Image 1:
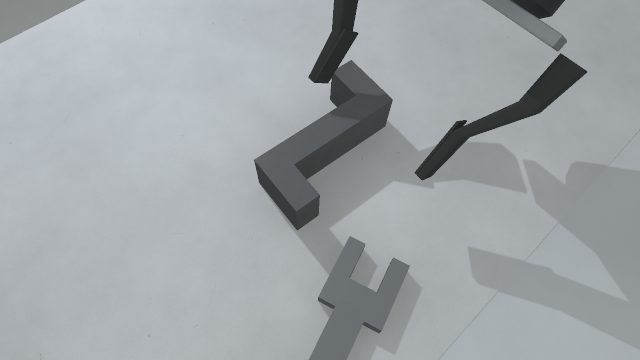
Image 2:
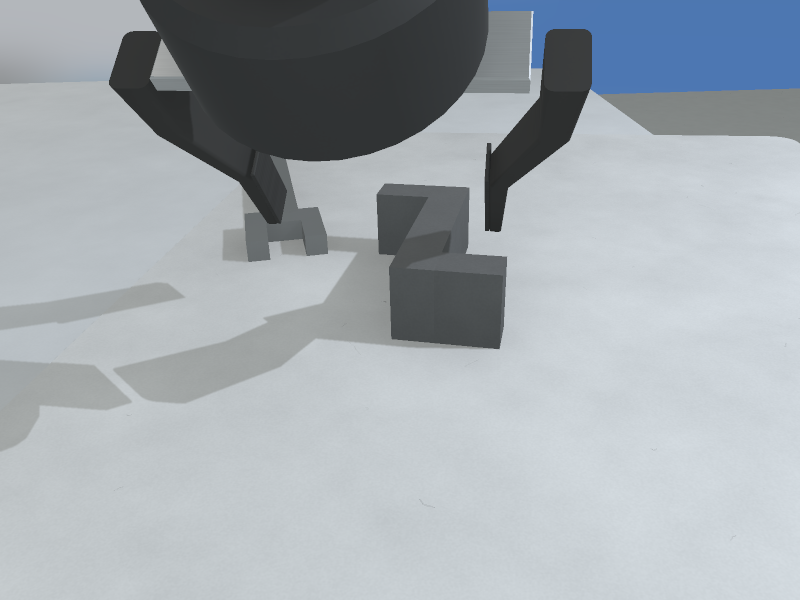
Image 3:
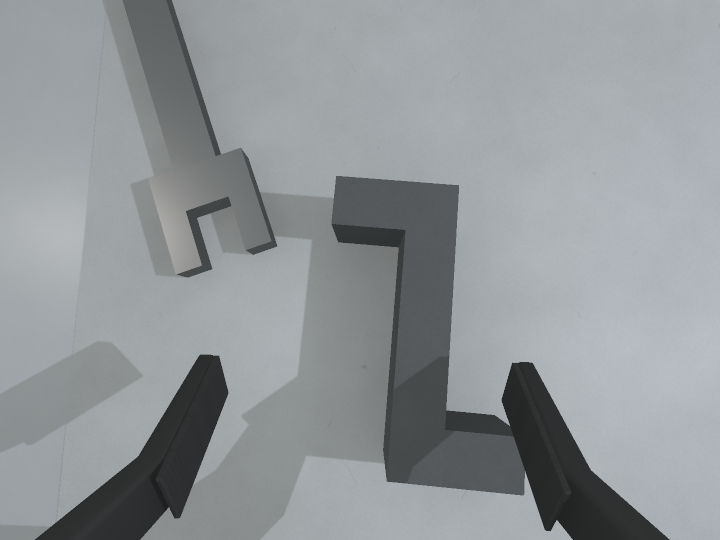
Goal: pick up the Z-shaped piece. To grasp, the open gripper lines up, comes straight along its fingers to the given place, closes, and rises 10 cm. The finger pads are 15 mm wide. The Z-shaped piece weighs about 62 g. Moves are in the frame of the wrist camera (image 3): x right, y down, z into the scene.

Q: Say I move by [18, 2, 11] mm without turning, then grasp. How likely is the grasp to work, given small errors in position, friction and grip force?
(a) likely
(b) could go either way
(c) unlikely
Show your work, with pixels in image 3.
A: Open fingertips: [294, 371] and [551, 377]
Their height above the table: 28 mm
Way in: clear.
The fingers overlap it by 9 mm from their tips.
Width at the pads: 16 mm
Once gripped, the pads press on it head-on.
Weight: about 62 g
Center of mass: [418, 326]
The pads can hold that.
Answer: a
